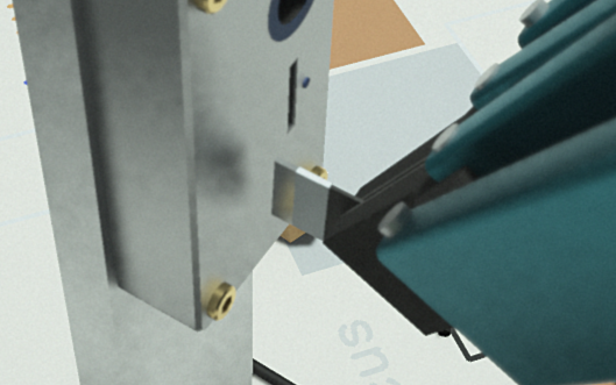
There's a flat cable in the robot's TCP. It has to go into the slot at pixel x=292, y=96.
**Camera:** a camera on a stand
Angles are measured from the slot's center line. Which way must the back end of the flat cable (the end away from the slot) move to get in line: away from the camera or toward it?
Toward it
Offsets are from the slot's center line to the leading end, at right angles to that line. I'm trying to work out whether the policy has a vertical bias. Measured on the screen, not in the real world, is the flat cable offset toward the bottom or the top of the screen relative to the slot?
Bottom
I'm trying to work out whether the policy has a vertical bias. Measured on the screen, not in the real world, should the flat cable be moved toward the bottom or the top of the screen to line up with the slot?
Top
